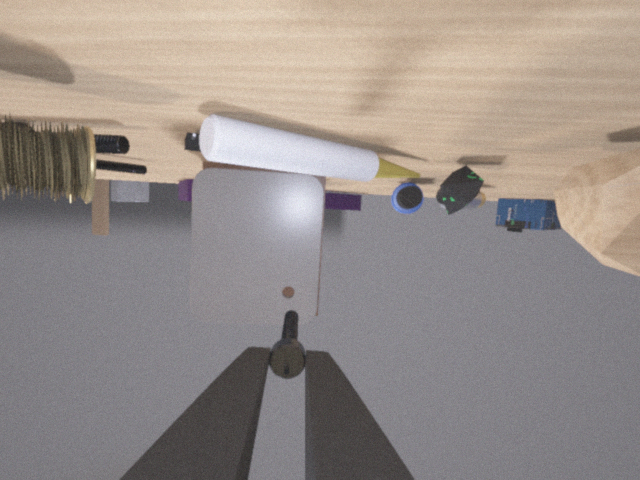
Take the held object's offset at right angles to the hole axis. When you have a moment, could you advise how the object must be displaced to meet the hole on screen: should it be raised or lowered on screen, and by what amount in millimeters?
Raised, 1 mm

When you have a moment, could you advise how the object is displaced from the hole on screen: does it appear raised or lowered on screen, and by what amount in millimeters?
Lowered, 1 mm

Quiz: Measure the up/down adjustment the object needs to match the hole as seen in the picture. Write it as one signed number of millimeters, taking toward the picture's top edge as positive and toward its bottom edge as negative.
+1 mm

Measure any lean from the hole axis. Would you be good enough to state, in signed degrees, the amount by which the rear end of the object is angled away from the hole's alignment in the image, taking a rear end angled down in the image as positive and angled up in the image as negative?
+1.5°

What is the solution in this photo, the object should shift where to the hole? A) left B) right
A

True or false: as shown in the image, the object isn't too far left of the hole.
True

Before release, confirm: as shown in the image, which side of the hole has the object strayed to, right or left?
Right
